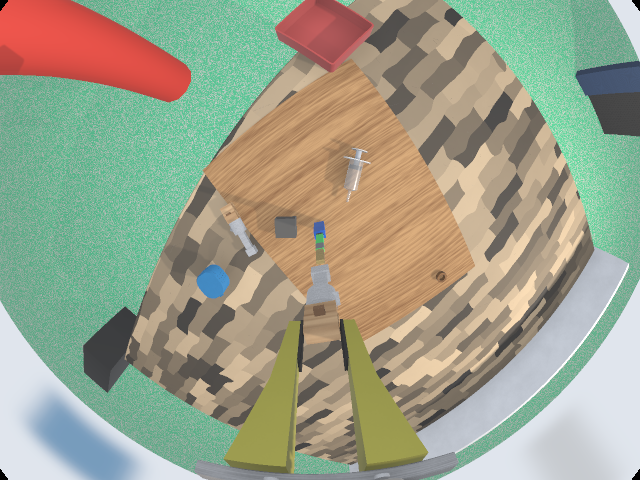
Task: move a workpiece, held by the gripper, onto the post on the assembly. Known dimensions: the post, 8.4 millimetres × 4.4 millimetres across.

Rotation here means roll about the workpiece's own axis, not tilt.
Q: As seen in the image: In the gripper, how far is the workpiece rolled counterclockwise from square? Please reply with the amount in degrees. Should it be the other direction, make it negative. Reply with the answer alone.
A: +10
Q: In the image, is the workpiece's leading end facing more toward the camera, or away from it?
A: away
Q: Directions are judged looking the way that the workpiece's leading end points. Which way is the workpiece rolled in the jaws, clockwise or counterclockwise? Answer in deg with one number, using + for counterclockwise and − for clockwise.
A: +10
